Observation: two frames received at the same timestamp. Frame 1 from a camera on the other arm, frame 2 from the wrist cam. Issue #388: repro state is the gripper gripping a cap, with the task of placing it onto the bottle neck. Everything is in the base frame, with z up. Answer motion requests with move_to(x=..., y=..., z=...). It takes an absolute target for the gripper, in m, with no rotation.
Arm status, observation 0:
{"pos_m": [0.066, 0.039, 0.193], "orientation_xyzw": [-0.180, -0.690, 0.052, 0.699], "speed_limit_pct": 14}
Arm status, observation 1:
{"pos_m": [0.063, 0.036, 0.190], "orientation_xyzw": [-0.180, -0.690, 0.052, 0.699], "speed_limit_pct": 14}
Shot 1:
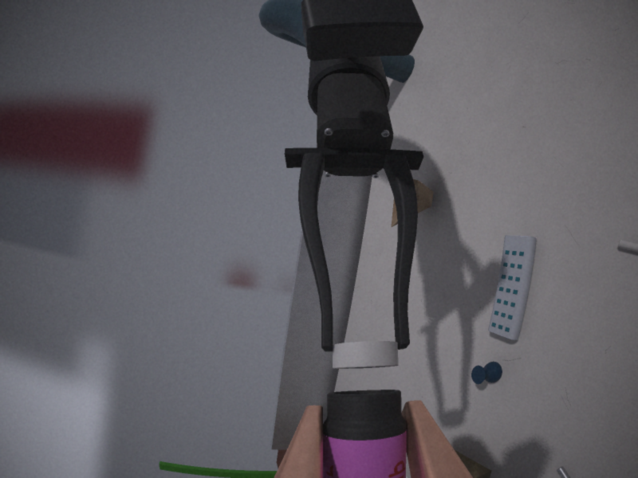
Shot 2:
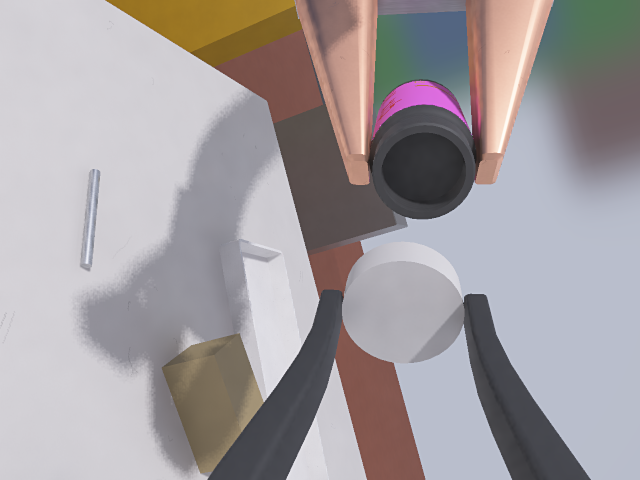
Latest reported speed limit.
14%
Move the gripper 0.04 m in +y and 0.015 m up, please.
move_to(x=0.063, y=0.076, z=0.205)
